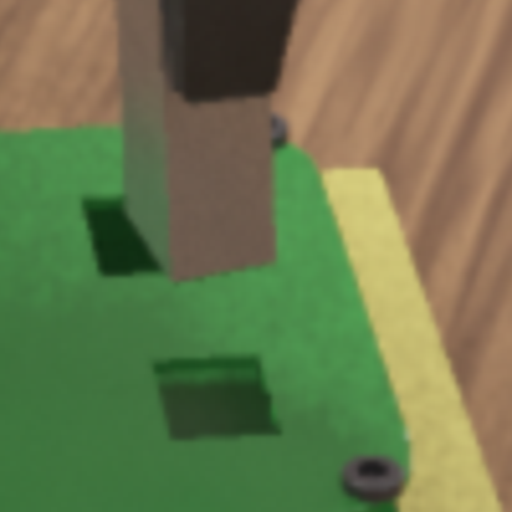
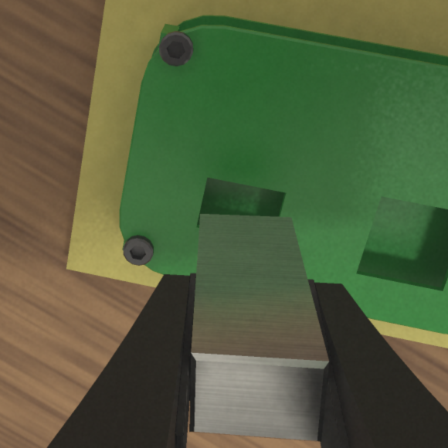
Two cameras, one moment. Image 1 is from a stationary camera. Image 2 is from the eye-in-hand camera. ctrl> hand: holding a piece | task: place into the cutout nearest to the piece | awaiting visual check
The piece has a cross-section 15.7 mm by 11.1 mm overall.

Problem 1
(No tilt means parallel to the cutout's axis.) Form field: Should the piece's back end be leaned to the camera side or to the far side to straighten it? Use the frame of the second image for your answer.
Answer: The back end should be leaned 3° to the far side.

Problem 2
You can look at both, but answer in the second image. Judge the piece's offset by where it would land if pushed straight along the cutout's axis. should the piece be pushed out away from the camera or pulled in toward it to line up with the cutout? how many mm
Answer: pushed out away from the camera, 2 mm

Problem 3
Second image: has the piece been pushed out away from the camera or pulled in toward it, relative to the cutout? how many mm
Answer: pulled in toward the camera, 2 mm

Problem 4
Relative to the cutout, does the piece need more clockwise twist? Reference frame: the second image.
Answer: Yes.

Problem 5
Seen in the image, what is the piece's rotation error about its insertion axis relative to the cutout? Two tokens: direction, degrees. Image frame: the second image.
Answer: anticlockwise 10

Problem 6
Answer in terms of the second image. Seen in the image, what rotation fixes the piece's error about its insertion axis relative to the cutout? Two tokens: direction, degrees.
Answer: clockwise 10
